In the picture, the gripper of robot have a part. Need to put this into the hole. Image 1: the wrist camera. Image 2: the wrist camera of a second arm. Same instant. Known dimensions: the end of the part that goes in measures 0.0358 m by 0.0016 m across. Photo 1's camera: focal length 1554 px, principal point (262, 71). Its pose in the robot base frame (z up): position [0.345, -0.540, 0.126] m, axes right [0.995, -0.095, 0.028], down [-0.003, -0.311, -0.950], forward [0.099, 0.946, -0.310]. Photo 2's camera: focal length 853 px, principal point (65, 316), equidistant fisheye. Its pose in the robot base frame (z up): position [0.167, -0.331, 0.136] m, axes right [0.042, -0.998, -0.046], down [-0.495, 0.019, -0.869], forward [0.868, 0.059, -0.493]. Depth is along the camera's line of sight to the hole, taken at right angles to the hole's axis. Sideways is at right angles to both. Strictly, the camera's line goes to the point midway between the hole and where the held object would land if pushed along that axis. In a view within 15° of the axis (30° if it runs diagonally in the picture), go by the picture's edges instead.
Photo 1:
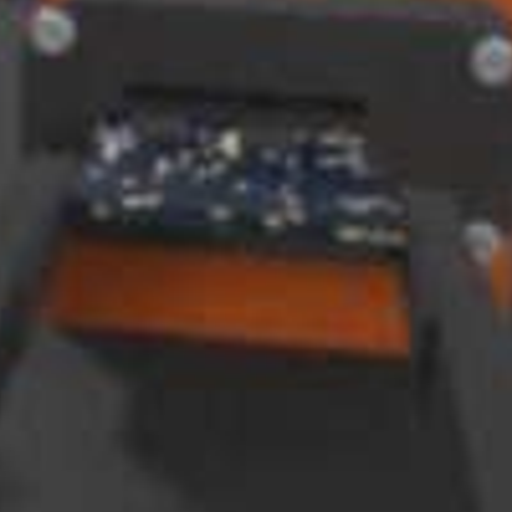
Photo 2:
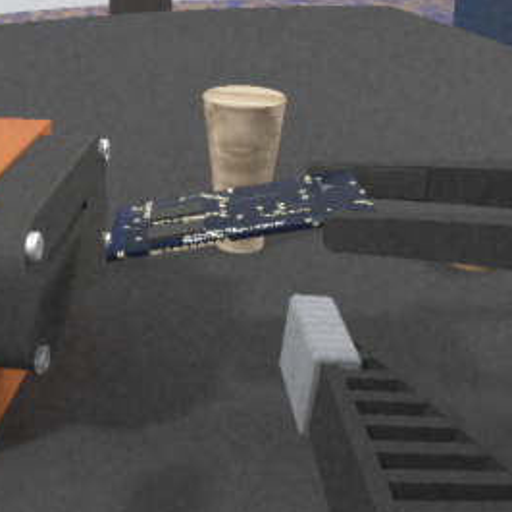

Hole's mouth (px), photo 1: (244, 101)
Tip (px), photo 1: (232, 126)
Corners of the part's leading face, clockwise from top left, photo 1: (109, 108), (356, 132), (355, 143), (108, 119)
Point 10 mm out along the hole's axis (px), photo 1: (234, 123)
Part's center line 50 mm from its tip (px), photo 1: (236, 194)
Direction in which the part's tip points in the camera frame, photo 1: [-0.03, -0.12, 0.99]
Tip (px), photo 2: (111, 233)
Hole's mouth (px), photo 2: (68, 230)
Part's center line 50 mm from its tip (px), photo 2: (310, 200)
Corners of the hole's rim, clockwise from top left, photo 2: (86, 197), (86, 208), (47, 267), (46, 256)
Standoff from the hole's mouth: 11.4 mm
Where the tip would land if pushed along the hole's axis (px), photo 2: (68, 230)
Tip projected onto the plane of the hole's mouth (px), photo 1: (244, 100)
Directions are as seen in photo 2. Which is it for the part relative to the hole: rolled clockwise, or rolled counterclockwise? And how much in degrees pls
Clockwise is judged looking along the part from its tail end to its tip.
Clockwise, 4°
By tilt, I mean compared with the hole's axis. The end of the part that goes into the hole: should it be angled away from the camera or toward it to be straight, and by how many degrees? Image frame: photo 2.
Away from the camera, 3°
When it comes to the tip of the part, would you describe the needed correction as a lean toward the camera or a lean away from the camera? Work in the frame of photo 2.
Away
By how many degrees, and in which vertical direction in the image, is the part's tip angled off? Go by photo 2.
14° down
